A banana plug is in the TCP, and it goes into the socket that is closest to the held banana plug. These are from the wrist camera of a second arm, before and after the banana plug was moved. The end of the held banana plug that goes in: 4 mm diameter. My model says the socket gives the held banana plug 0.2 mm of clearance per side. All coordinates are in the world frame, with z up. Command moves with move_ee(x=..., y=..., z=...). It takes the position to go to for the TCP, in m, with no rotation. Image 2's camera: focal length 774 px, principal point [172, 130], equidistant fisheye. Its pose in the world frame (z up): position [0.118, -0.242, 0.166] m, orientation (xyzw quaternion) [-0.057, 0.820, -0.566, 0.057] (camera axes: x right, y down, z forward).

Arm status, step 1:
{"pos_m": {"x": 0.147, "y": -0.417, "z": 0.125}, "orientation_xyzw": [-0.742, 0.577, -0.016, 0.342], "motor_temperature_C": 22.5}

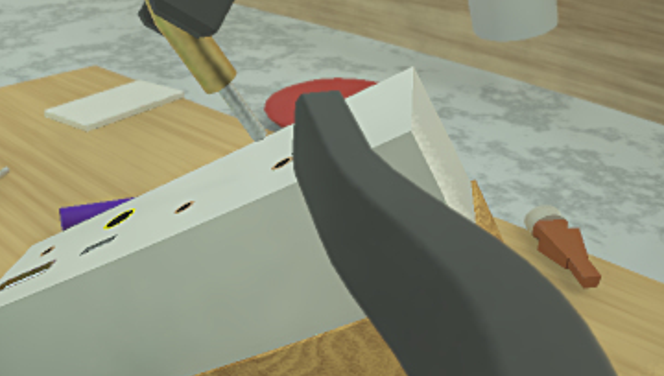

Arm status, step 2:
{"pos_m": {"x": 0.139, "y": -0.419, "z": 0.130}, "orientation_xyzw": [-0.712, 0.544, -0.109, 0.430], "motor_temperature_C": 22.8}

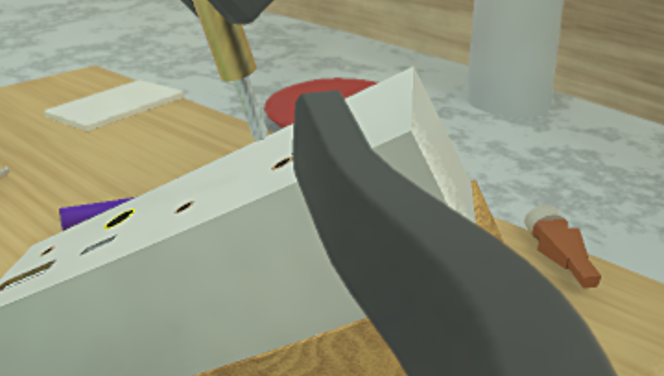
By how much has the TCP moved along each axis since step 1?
{"x": -0.008, "y": -0.002, "z": 0.005}
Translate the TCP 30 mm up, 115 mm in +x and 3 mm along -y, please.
move_ee(x=0.254, y=-0.422, z=0.160)
